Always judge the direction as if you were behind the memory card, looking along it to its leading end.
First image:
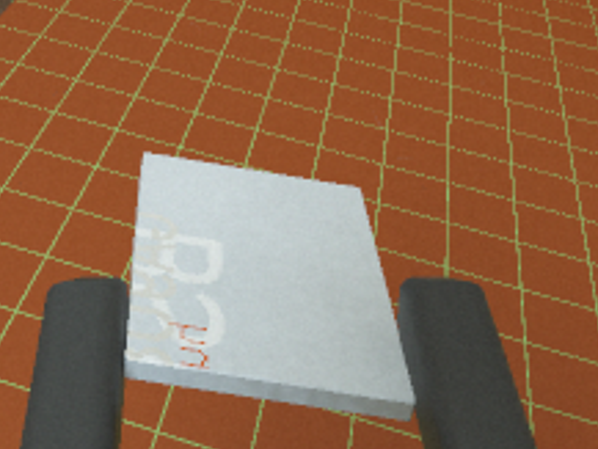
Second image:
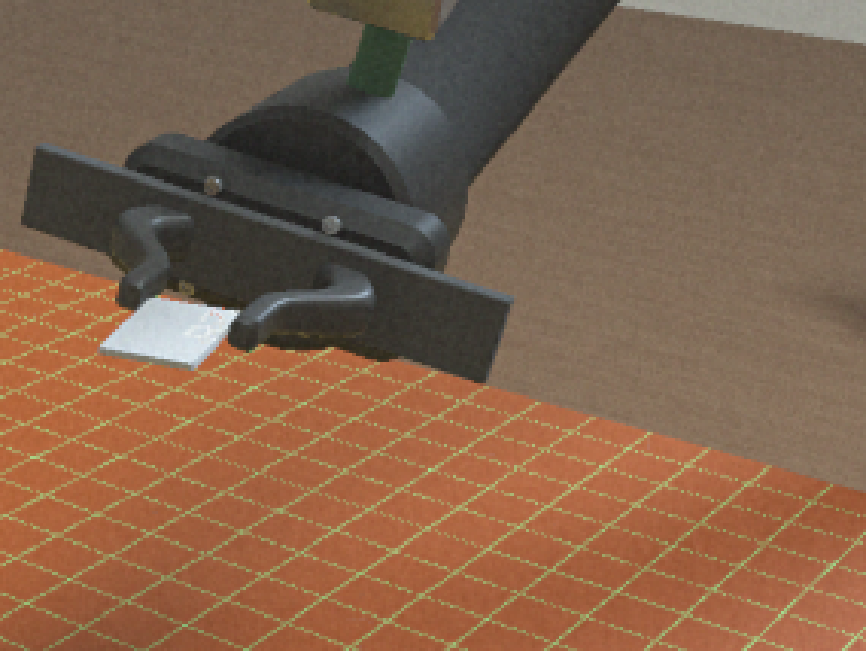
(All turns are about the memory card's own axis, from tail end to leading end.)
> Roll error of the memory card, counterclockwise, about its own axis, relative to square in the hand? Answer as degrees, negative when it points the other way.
-10
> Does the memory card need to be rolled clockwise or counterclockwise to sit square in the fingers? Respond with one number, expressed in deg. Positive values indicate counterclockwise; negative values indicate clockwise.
10
